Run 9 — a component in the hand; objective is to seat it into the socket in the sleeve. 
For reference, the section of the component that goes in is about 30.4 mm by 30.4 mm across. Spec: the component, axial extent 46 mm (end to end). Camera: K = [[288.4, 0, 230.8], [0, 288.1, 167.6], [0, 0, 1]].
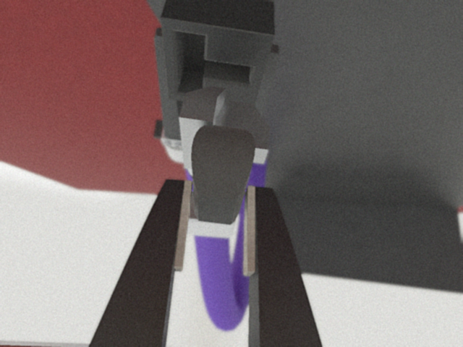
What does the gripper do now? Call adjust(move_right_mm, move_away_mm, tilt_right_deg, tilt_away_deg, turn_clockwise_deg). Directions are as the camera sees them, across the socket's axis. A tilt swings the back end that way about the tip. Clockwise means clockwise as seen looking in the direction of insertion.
adjust(-8.1, -4.7, 2, 2, 2)
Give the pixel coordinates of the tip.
[230, 105]
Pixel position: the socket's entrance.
[214, 71]
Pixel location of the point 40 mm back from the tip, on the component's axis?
[218, 193]
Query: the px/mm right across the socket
2.5
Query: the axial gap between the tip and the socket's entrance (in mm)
12.5 mm
